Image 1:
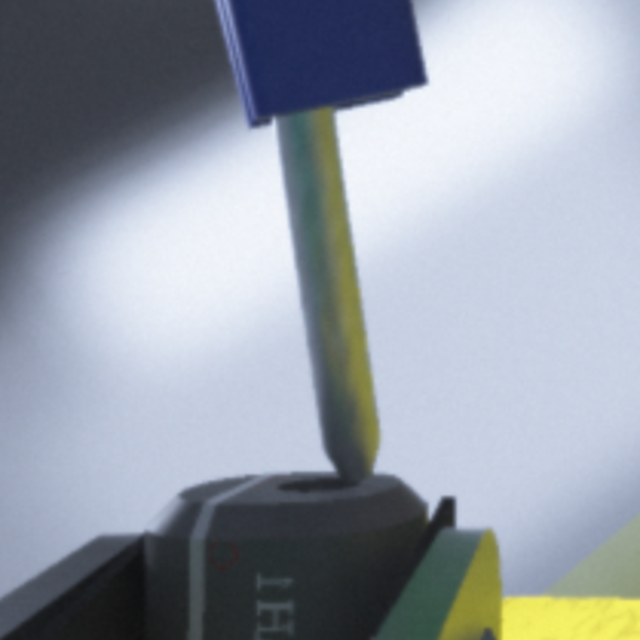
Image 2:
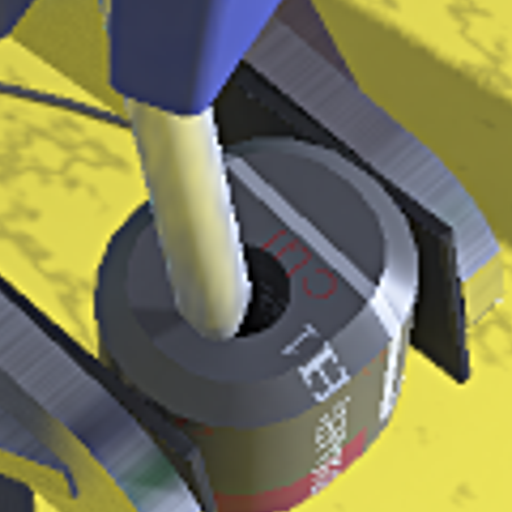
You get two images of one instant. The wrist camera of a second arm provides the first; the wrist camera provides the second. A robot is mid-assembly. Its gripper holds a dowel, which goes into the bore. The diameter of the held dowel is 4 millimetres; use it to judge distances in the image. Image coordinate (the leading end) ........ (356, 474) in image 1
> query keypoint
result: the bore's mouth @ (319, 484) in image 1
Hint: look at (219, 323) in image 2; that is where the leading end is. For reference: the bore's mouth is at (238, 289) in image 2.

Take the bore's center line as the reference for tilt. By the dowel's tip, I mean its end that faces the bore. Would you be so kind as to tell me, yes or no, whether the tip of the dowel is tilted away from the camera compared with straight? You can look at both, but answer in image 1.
Yes

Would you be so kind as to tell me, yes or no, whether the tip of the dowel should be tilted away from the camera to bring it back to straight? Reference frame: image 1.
No

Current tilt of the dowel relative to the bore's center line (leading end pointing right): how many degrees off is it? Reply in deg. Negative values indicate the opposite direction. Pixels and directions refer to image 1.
8

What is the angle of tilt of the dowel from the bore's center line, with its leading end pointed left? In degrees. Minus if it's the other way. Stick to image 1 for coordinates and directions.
-8
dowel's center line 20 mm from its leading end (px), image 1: (315, 195)
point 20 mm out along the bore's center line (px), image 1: (322, 194)
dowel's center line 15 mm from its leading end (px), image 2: (173, 131)
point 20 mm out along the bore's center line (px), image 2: (241, 106)
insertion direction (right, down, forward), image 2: [0.04, 0.38, 0.92]
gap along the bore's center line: 0.5 mm
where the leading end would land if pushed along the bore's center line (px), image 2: (219, 327)
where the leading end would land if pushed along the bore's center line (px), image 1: (356, 481)
